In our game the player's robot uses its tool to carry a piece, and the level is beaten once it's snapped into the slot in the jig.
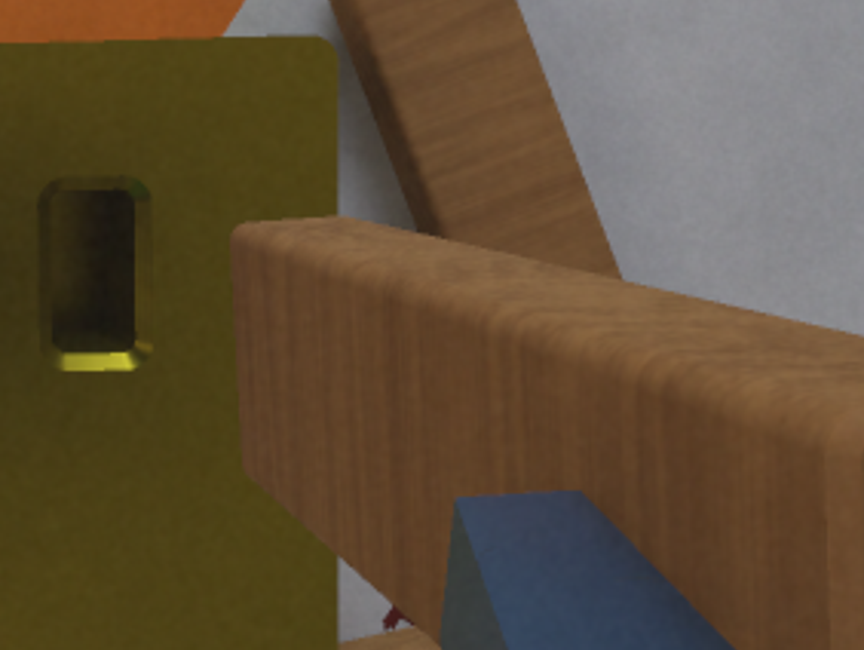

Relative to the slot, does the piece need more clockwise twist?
Yes.

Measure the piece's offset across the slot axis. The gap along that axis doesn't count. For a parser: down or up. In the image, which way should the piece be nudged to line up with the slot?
down

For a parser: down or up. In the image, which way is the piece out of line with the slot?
up

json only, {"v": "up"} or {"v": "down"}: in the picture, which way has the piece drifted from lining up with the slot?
{"v": "up"}

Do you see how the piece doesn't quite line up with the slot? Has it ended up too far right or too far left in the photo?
It's ended up too far right.

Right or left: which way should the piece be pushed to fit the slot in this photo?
It should be pushed to the left.
